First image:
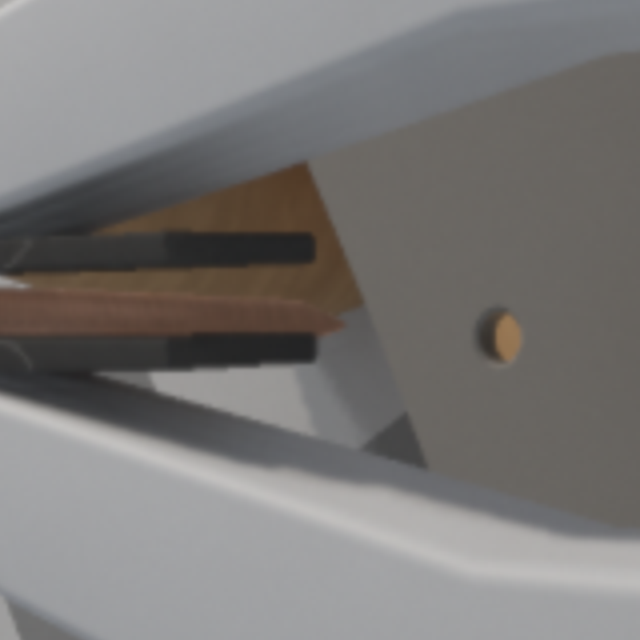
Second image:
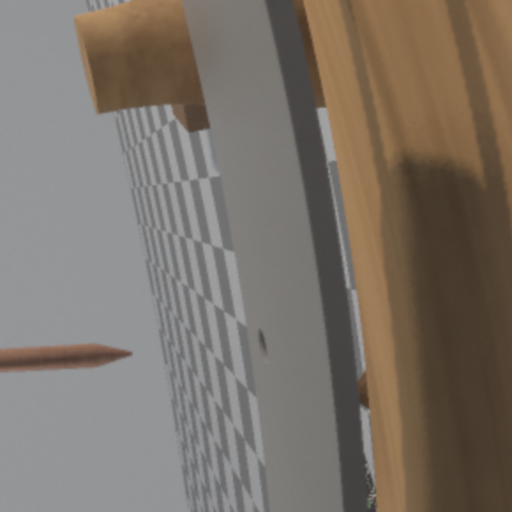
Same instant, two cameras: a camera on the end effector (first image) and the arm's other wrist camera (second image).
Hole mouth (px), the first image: (497, 337)
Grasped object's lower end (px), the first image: (344, 324)
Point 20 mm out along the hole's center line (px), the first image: (356, 340)
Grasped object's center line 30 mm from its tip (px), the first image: (30, 312)
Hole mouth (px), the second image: (262, 345)
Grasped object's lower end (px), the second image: (132, 353)
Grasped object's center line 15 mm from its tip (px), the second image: (26, 359)
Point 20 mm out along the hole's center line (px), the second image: (123, 374)
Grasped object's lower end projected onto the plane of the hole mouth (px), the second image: (257, 327)
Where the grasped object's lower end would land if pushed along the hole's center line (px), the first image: (472, 323)
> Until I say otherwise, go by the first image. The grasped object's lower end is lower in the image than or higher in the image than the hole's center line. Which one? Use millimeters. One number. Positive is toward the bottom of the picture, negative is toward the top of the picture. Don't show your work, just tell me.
-1
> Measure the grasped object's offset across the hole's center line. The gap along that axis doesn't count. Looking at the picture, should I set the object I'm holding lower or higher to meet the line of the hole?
lower
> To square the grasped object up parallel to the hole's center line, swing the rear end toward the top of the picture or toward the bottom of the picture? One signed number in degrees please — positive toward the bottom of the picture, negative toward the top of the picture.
2
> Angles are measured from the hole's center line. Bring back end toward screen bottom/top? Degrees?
Toward screen bottom, 2°
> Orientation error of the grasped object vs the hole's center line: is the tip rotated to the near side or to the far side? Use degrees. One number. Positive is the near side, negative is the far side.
10
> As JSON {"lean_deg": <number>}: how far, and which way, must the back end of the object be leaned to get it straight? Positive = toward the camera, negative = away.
{"lean_deg": 10}
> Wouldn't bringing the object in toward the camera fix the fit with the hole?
Yes
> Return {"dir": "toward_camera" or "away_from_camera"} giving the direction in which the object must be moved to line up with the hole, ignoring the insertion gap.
{"dir": "toward_camera"}
